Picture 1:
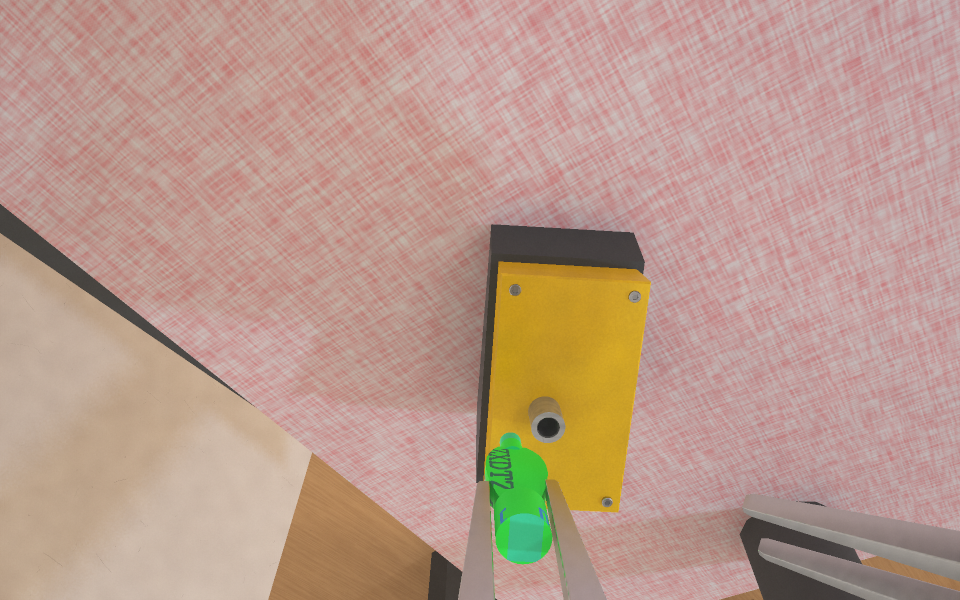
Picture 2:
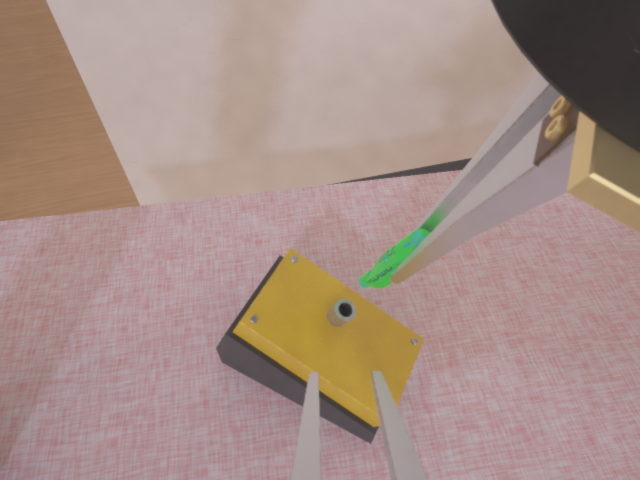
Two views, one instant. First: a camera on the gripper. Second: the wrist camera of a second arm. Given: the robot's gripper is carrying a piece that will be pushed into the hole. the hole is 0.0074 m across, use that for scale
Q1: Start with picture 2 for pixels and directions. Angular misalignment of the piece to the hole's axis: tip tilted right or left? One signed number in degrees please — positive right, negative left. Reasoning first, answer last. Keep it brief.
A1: Tip at [364, 282]
30 mm back along its center line: [393, 263]
If it were straight, that would be at [390, 260]
The difference has a component of 3.3 px right
At about 1.9 px/mm, that's 3.3 / 1.9 = 1.7 mm
Its tail end leans asin(1.7 / 30) = 3° that way, so its tip points left
Answer: -3
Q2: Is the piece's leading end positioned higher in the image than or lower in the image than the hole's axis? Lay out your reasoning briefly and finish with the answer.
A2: Tip at [364, 282], hole at [345, 309]
Gap along the axis ≈ 10.9 mm
Pushed straight in, it lands at [356, 289]
Its miss has a component of 22.1 px up in the image
Scale that way ≈ 1.76 px/mm
Offset = 22.1 / 1.76 = 12.6 mm
Answer: higher
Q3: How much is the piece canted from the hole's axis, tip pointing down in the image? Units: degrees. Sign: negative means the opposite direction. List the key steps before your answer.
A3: Tip at [364, 282]
30 mm back along its center line: [393, 263]
If it were straight, that would be at [390, 260]
The difference has a component of 2.0 px down in the image
At about 1.93 px/mm, that's 2.0 / 1.93 = 1.0 mm
Its tail end leans asin(1.0 / 30) = 2° that way, so its tip points up in the image
Answer: -2
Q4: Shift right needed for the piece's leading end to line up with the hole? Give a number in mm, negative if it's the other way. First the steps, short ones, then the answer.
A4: Tip at [364, 282], hole at [345, 309]
Gap along the axis ≈ 10.9 mm
Pushed straight in, it lands at [356, 289]
Its miss has a component of 11.6 px right
Scale that way ≈ 1.71 px/mm
Offset = 11.6 / 1.71 = 6.8 mm
Answer: -6.8
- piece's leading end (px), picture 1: [510, 441]
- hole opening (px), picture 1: [548, 427]
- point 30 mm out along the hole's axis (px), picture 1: [559, 474]
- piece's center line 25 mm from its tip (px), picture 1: [515, 478]
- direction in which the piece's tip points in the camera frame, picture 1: [-0.01, -0.21, 0.98]
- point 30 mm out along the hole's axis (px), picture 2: [369, 291]
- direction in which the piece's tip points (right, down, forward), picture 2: [-0.38, 0.39, 0.84]
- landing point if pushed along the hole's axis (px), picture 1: [508, 426]
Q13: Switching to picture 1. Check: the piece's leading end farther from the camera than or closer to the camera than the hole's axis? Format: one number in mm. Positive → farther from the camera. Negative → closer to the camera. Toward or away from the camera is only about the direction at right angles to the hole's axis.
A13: -3.1
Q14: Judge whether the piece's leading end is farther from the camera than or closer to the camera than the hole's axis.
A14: closer
